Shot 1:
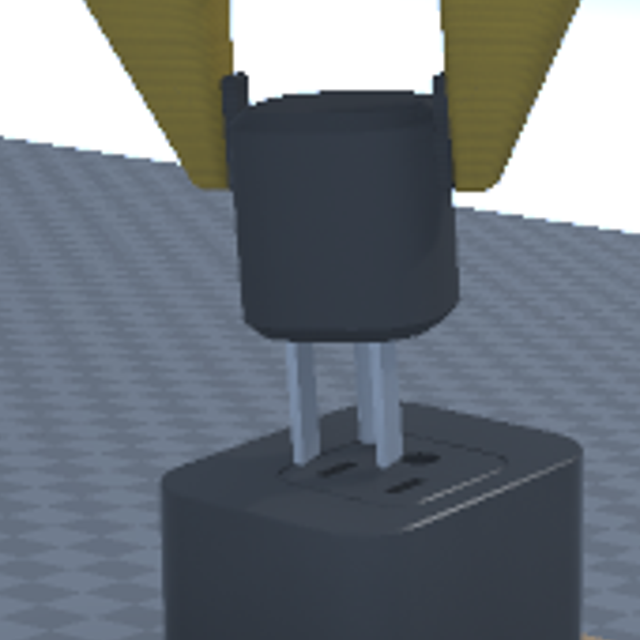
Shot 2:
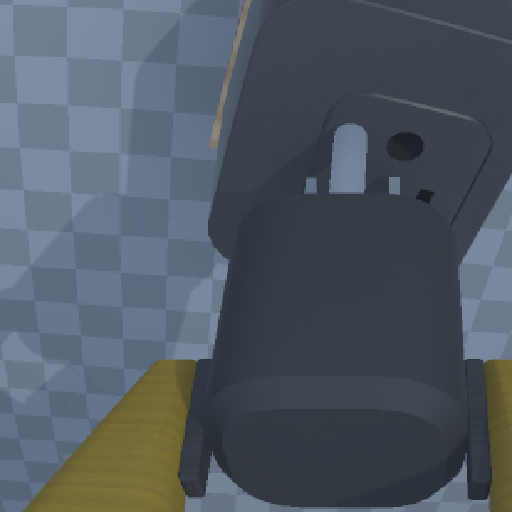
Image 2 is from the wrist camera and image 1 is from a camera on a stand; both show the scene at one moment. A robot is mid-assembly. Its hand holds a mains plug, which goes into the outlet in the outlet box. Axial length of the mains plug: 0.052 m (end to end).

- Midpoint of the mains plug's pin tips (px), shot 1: [362, 452]
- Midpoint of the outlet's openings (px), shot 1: [394, 468]
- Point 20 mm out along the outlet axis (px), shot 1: [393, 334]
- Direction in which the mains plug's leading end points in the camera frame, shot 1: [0.04, 0.98, 0.20]
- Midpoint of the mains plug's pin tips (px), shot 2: [352, 165]
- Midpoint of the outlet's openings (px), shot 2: [392, 175]
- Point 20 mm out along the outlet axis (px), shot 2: [401, 270]
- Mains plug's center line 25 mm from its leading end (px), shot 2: [344, 287]
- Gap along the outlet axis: 0.9 mm
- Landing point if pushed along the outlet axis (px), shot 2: [352, 161]
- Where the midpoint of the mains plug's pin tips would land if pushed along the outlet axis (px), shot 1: [362, 458]

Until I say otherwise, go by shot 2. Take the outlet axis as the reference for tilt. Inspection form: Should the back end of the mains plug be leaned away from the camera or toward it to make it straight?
The back end should be leaned 2° away from the camera.

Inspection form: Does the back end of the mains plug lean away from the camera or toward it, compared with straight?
The back end leans 2° toward the camera.

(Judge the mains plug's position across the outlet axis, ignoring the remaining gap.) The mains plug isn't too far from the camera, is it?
No, it isn't.

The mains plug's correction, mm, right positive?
6.0 mm

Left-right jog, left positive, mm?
-6.0 mm

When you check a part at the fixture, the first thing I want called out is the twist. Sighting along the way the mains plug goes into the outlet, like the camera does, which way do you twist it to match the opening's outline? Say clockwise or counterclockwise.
clockwise
